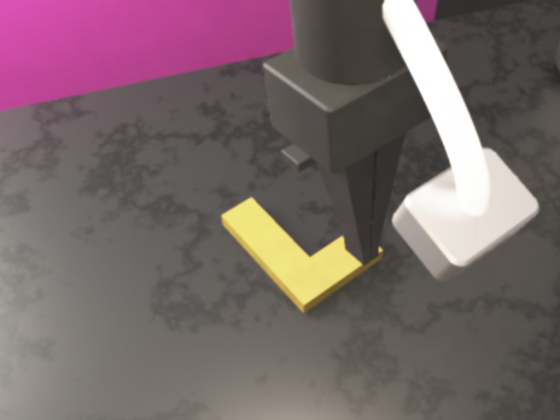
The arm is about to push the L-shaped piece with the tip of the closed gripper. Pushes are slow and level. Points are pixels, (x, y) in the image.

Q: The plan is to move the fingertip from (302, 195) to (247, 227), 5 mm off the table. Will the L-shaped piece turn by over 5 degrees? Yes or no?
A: Yes
